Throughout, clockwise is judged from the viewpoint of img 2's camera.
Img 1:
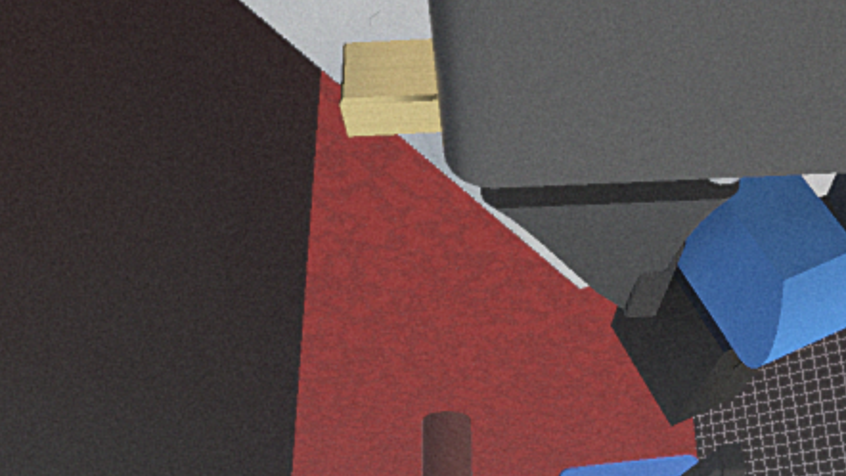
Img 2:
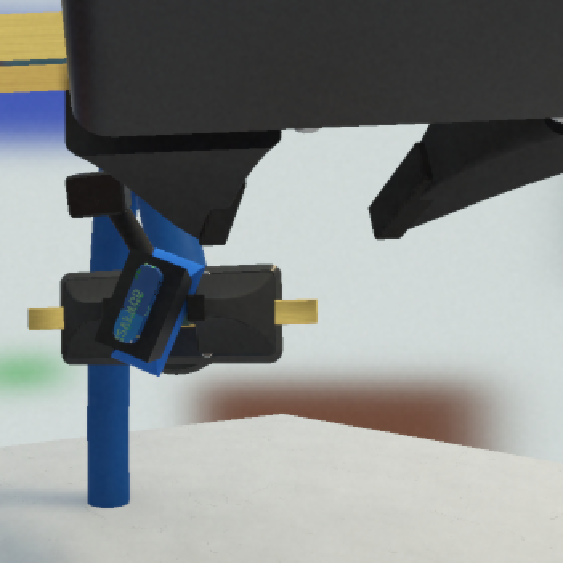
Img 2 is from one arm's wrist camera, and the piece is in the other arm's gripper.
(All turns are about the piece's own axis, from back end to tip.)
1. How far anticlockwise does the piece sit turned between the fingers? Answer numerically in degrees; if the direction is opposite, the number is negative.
-24

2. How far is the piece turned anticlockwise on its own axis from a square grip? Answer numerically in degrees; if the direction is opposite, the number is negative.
-24
